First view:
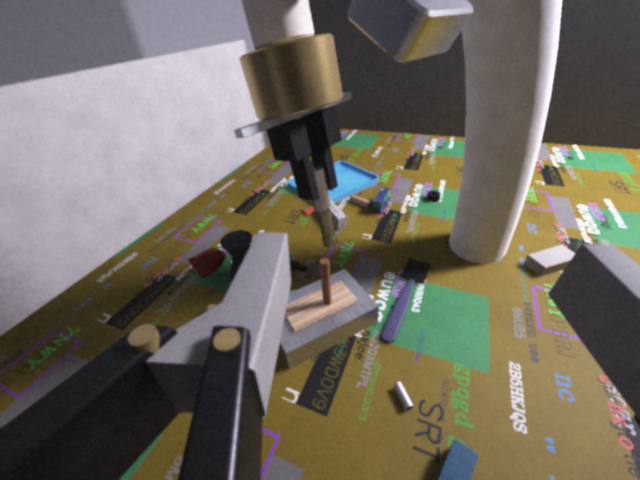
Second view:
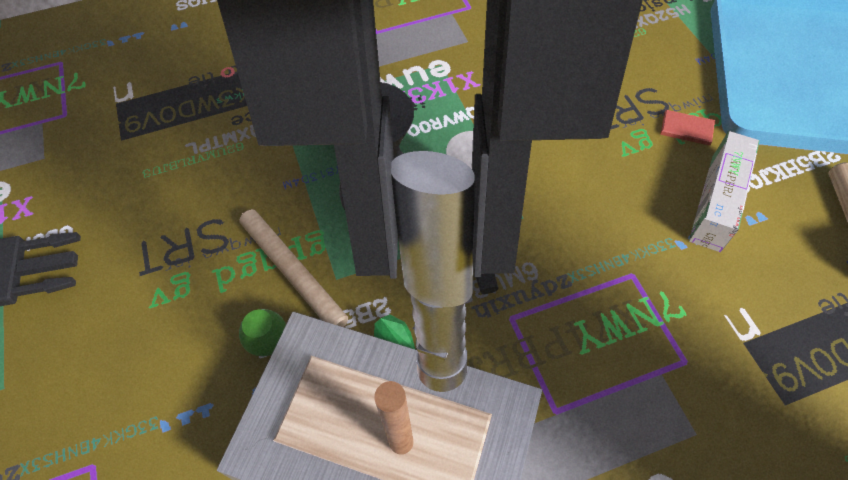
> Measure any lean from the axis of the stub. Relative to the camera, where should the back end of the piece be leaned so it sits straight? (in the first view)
Toward the camera

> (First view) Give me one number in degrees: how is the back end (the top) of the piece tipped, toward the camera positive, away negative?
-6°

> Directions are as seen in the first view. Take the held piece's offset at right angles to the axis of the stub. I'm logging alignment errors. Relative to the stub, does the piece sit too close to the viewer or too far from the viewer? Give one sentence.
It sits too far from the viewer.

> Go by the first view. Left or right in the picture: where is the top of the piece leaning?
Left

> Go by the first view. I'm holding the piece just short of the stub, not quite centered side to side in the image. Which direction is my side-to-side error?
Rightward.

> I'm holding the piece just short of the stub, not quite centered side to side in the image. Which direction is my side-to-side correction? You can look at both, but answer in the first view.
Leftward.
